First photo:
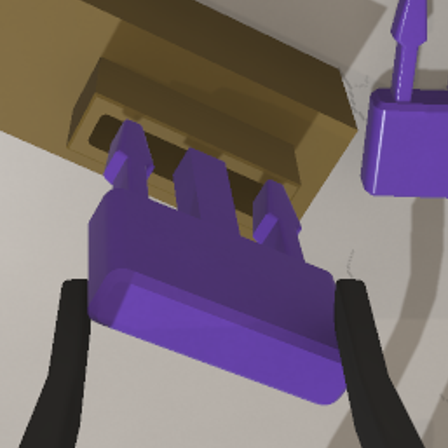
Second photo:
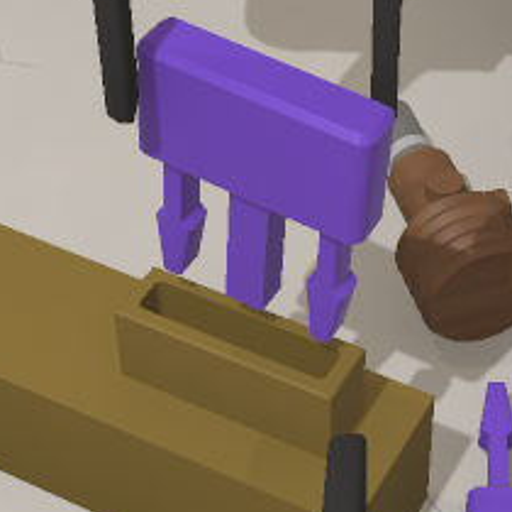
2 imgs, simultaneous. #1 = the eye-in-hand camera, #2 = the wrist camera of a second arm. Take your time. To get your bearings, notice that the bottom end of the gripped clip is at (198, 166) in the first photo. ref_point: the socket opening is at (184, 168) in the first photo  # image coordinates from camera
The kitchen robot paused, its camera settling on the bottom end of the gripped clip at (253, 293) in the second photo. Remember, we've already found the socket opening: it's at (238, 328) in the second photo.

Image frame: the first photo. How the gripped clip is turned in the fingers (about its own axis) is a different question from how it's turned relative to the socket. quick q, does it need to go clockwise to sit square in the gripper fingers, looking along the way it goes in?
no
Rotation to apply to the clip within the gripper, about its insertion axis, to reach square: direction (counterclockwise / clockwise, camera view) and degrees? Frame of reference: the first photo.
counterclockwise, 28°
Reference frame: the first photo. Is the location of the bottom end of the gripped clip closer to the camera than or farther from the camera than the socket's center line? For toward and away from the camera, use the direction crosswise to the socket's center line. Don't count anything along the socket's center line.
Closer
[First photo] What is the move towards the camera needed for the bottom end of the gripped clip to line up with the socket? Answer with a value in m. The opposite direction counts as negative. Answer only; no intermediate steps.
-0.0025
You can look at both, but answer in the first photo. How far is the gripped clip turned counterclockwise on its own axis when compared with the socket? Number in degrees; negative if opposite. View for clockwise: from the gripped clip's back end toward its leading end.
-1
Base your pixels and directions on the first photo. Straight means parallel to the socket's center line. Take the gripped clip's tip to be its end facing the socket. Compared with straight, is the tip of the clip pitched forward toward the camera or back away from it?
The tip is pitched forward toward the camera.
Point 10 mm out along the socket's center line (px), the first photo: (185, 203)
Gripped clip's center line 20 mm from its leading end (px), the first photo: (212, 247)
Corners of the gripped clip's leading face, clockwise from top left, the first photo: (125, 118), (285, 185), (267, 212), (109, 146)
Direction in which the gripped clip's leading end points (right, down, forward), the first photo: [-0.07, -0.46, 0.89]
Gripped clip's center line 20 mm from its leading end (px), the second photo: (258, 188)
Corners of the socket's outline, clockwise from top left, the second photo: (158, 279), (343, 352), (323, 381), (136, 305)
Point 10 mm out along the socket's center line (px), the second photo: (235, 277)
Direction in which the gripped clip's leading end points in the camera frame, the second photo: [-0.11, 0.72, 0.69]
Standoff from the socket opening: 0.0042 m
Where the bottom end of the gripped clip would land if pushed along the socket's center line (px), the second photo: (254, 315)
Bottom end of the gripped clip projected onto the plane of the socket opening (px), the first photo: (198, 152)
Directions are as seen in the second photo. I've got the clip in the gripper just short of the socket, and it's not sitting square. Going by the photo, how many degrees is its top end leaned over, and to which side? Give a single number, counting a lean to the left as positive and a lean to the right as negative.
-4°
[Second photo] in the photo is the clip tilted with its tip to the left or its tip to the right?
left
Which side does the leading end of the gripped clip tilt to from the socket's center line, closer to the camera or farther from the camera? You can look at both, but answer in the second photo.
Farther
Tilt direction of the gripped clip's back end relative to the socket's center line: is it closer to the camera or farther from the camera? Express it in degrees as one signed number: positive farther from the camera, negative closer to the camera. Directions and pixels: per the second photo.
-2
